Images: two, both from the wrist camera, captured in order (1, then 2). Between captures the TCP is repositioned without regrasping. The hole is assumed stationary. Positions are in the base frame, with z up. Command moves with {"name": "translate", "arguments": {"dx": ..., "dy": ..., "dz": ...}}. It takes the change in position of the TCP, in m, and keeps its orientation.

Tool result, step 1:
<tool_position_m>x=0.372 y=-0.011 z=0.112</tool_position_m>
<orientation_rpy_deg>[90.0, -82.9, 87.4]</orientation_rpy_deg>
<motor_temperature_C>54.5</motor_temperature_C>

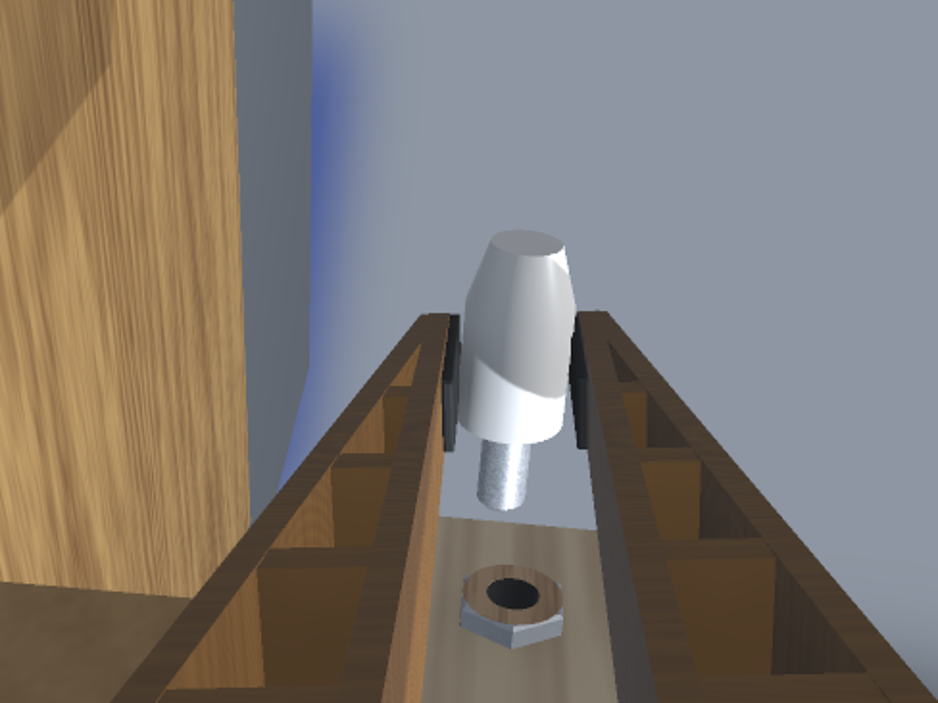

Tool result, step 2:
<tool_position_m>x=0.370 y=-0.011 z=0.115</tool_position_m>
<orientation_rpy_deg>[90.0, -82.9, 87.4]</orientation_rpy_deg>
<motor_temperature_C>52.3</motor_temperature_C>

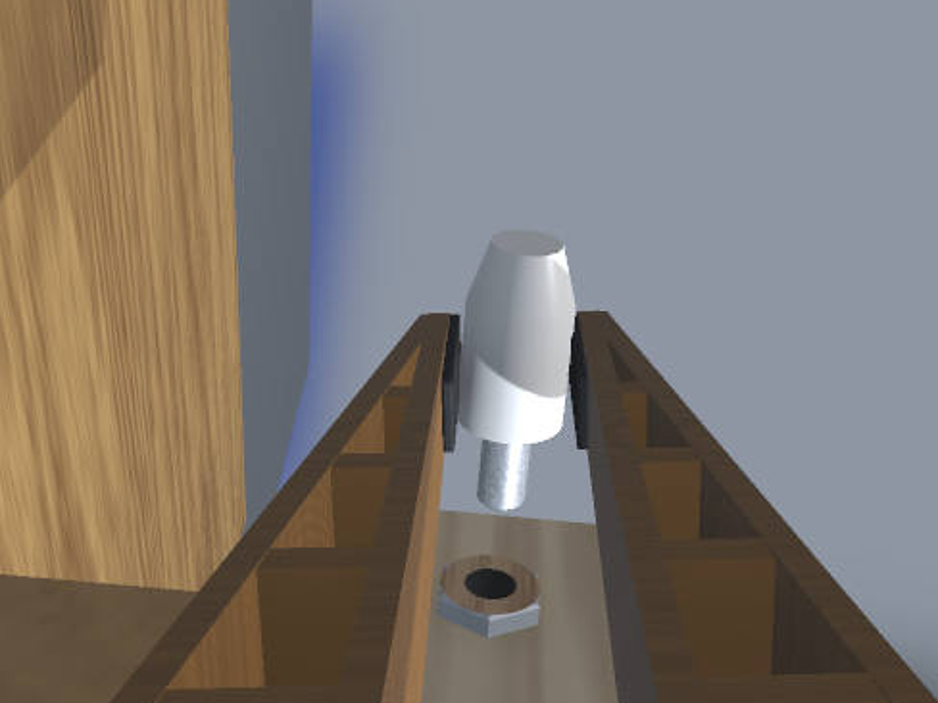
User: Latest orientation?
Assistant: [90.0, -82.9, 87.4]
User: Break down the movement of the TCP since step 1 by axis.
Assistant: x=-0.002 y=0.000 z=0.003
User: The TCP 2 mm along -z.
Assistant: {"name": "translate", "arguments": {"dx": 0.000, "dy": 0.000, "dz": -0.002}}
